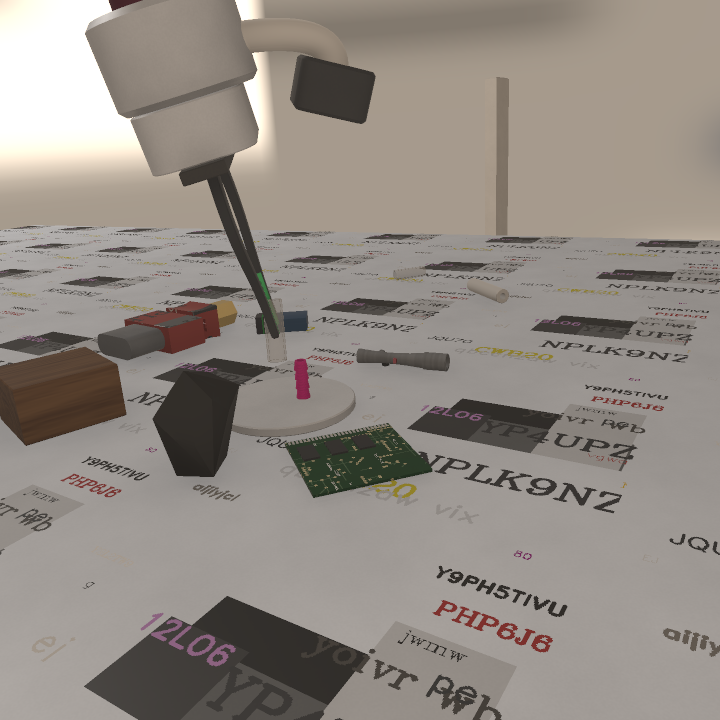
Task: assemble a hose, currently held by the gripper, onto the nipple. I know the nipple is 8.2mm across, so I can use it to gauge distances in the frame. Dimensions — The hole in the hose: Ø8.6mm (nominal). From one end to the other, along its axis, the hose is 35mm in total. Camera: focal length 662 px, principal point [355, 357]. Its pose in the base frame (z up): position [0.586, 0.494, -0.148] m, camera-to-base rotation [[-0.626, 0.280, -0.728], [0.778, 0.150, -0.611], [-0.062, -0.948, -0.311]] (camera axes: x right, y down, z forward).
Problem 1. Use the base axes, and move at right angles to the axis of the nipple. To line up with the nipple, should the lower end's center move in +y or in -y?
+y
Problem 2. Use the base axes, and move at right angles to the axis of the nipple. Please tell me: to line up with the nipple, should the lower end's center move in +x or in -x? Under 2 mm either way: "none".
-x
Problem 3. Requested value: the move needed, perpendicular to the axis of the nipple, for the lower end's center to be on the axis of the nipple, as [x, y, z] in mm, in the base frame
[-9.4, 8.7, 0.0]
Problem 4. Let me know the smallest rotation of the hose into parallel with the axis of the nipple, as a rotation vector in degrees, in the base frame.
[-5, 6, 0]
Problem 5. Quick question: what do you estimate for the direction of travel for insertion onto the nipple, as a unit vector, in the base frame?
[0.00, 0.00, -1.00]
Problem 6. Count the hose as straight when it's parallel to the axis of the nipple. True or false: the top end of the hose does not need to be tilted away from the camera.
True
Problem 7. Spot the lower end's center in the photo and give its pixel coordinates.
[277, 360]
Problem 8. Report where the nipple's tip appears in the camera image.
[300, 360]
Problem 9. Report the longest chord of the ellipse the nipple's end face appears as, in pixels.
11
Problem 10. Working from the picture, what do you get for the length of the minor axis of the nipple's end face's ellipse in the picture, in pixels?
3
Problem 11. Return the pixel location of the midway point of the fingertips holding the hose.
[276, 329]
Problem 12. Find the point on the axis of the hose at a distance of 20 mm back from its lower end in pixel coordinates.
[274, 325]
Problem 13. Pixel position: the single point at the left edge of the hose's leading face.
[267, 361]
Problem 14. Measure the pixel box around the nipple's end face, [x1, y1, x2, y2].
[294, 358, 305, 362]
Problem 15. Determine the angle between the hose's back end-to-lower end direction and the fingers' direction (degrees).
20
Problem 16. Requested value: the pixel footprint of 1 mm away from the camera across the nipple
0.5
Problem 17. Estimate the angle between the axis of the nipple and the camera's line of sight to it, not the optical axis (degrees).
72
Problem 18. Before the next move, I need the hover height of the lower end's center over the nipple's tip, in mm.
1.2
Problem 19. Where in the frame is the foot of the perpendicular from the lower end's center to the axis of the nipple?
[300, 358]
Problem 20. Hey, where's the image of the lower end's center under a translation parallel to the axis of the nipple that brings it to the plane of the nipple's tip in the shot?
[277, 362]
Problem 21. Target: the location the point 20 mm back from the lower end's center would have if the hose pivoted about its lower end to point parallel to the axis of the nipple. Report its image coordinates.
[273, 326]
